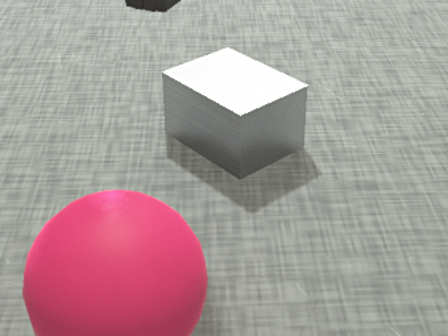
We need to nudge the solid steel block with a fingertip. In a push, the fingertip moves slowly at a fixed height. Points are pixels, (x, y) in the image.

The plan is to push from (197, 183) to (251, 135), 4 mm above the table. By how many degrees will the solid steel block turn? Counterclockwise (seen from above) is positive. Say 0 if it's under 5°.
31
